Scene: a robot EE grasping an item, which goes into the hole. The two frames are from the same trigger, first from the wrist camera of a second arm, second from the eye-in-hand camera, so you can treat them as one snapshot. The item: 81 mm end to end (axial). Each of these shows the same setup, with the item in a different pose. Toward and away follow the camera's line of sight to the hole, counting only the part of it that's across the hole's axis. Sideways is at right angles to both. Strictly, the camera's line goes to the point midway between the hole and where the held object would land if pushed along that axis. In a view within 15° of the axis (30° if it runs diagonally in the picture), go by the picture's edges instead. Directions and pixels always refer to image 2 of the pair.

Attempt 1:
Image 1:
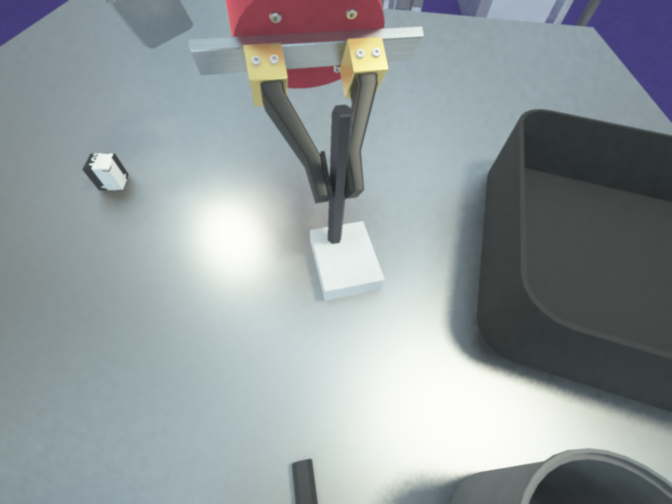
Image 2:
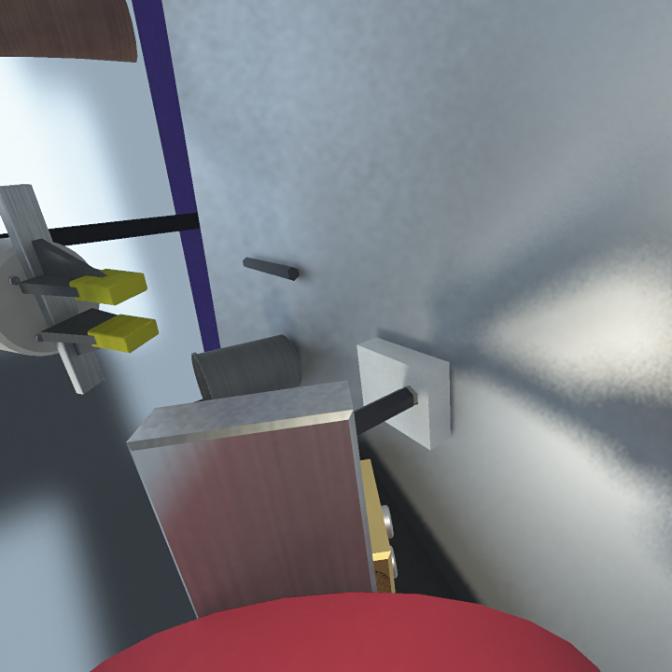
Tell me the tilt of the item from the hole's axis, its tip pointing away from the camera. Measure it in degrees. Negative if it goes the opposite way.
0

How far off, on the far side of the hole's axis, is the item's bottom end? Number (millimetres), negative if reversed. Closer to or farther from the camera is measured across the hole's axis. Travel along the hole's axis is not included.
0.1
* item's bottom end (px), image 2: (407, 396)
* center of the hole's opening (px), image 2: (410, 395)
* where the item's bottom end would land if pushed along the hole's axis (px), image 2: (410, 395)
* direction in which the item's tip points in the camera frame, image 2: [0.83, -0.28, 0.48]

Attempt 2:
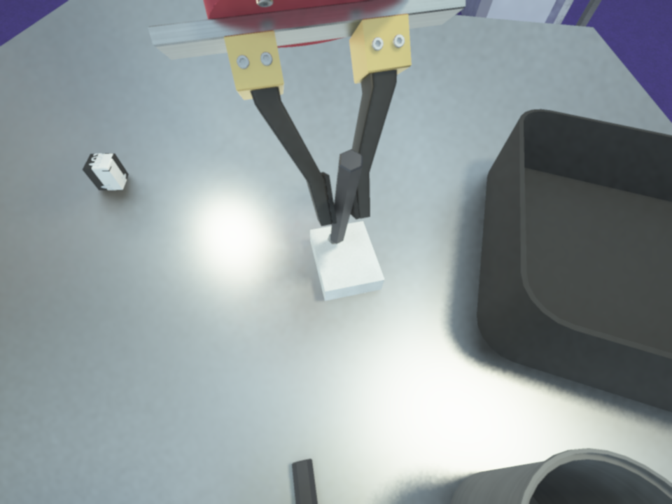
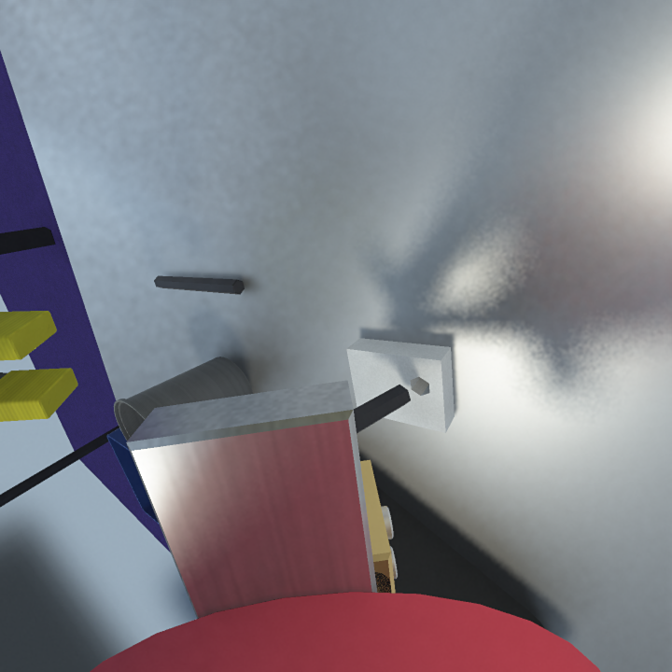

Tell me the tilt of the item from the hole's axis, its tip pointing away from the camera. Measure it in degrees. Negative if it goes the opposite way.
-8

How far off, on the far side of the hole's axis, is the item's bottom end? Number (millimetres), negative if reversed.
2.5
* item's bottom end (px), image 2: (403, 393)
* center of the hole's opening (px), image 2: (419, 386)
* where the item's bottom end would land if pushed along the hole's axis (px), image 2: (410, 385)
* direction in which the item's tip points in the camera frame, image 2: [0.79, -0.30, 0.53]

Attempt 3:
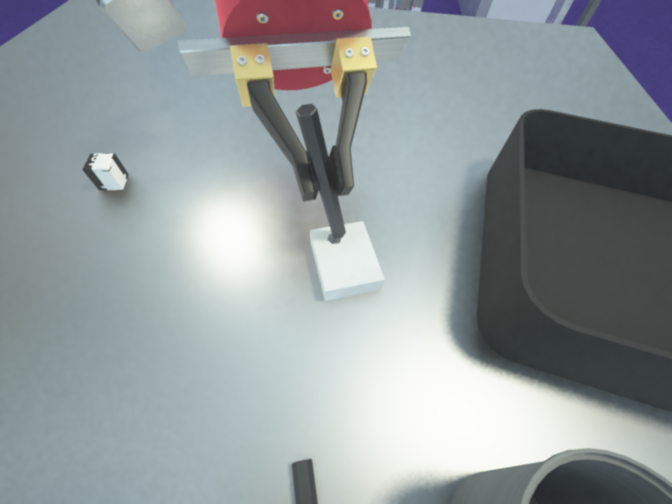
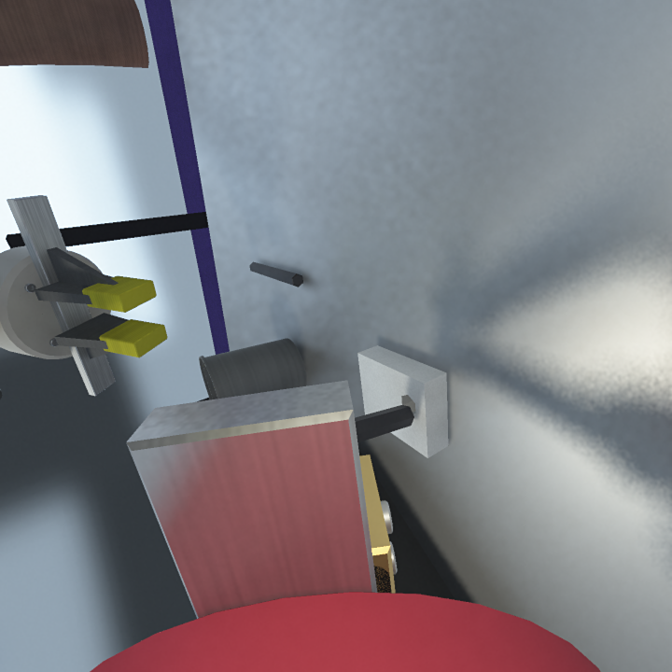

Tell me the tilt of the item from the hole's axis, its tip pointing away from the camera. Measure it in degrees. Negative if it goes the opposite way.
9
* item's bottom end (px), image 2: (407, 414)
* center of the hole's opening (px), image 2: (408, 404)
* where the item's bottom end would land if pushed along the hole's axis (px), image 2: (411, 412)
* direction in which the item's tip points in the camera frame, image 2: [0.84, -0.09, 0.54]

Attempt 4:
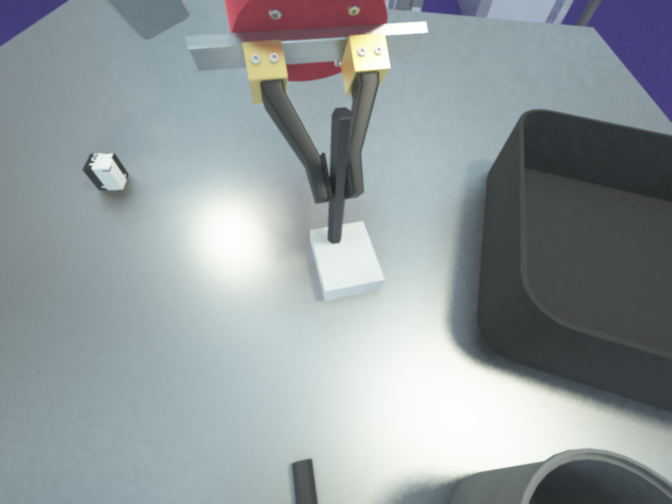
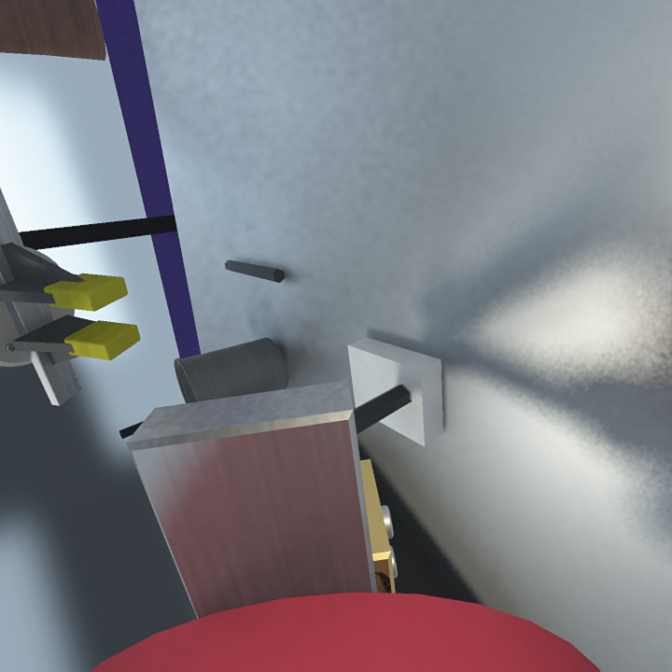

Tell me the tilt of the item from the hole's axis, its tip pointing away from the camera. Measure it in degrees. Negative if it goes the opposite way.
0

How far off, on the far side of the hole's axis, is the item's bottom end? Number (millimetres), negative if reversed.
0.0
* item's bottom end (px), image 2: (403, 393)
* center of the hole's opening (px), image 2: (403, 393)
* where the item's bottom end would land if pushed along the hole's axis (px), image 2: (403, 393)
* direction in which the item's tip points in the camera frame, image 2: [0.79, -0.30, 0.53]

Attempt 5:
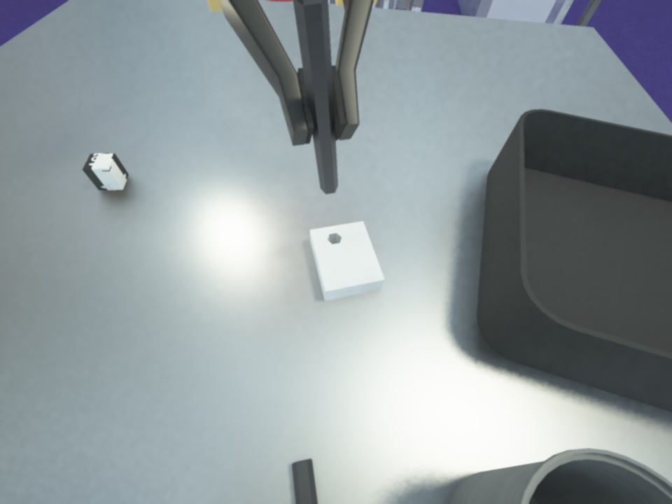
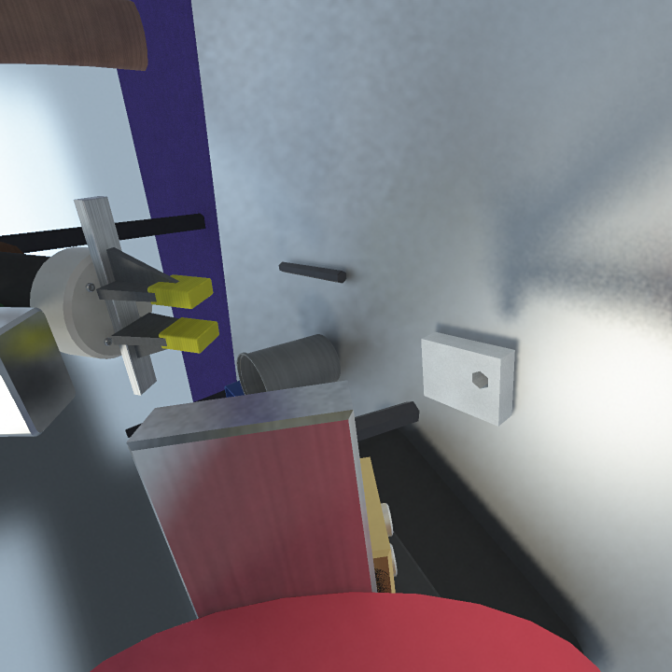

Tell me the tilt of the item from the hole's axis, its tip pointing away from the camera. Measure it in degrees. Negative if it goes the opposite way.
-2

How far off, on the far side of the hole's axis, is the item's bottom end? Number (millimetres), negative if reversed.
-2.5
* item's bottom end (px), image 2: (413, 410)
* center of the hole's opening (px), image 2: (479, 380)
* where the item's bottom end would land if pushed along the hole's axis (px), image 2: (478, 370)
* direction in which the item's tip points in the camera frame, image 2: [0.89, -0.15, 0.44]

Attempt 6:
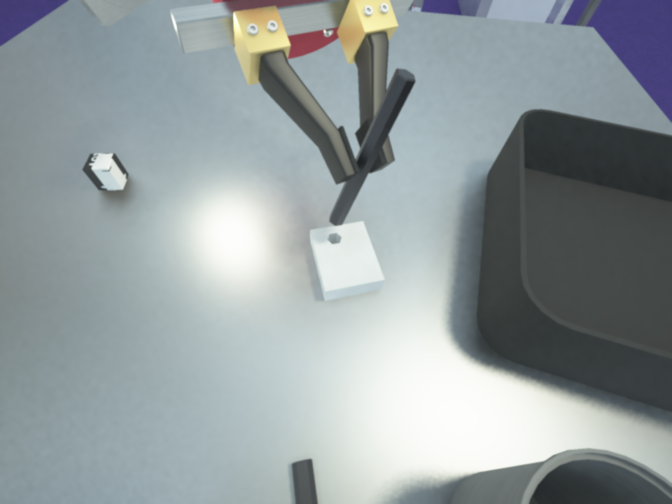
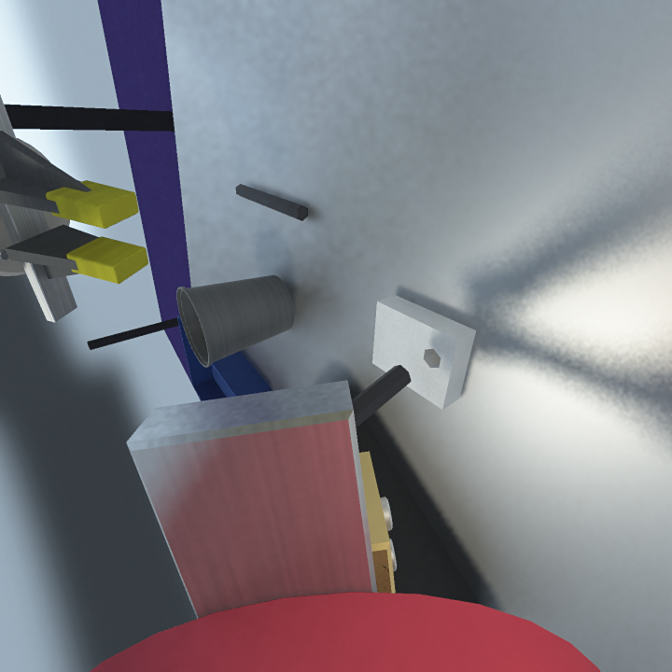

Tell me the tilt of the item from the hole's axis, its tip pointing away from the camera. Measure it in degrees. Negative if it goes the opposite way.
-13

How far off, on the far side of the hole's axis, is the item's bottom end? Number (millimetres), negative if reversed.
0.0
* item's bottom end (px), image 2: (403, 372)
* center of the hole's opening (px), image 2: (431, 358)
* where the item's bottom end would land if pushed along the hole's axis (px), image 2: (431, 358)
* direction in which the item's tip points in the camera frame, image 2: [0.77, -0.53, 0.37]
